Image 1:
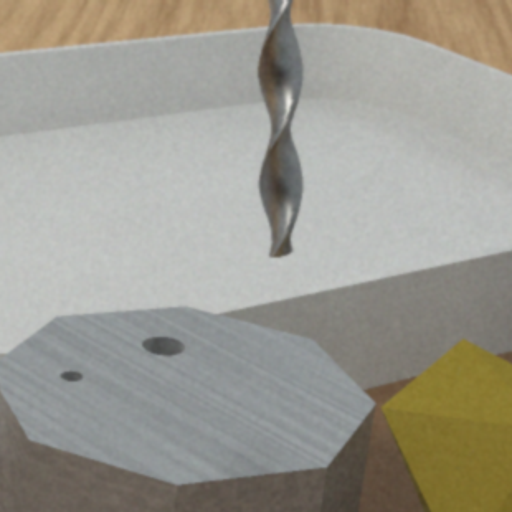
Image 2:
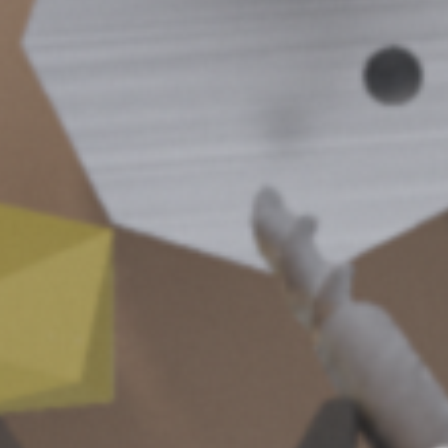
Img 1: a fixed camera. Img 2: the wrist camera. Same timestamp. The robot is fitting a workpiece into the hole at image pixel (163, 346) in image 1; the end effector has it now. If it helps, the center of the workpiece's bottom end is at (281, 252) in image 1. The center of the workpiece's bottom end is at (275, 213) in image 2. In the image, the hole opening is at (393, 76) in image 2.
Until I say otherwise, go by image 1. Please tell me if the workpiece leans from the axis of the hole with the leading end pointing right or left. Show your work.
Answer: Leading end at (281, 252)
30 mm back along its center line: (280, 45)
If it were straight, that would be at (306, 52)
The difference has a component of 26.2 px left
At about 7.18 px/mm, that's 26.2 / 7.18 = 3.6 mm
Its rear end leans asin(3.6 / 30) = 7° that way, so its leading end points right
=> right

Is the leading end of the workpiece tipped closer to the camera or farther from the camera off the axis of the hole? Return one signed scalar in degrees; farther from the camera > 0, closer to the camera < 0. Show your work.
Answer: If it were straight, the workpiece would be seen about 68° from end-on
It's seen about 76° from end-on
Its rear end leans 76 - 68 = 8° farther from the camera, so its leading end points closer to the camera
=> -8

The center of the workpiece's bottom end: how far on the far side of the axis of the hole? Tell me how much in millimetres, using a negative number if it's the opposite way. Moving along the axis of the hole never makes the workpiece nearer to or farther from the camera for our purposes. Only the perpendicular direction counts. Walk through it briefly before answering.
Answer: Leading end at (281, 252), hole at (163, 346)
Gap along the axis ≈ 18.2 mm
Pushed straight in, it lands at (267, 363)
Its miss has a component of 6.4 px closer to the camera
Scale that way ≈ 2.85 px/mm
Offset = 6.4 / 2.85 = 2.2 mm
=> -2.2
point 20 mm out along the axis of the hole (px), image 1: (175, 224)
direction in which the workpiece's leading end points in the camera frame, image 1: [0.03, 0.95, 0.32]
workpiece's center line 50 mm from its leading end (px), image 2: (386, 388)
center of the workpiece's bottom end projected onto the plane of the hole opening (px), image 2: (277, 169)

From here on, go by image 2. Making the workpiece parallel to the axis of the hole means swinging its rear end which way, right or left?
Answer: left

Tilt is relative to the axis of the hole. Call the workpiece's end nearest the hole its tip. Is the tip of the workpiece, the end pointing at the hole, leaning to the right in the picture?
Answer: No
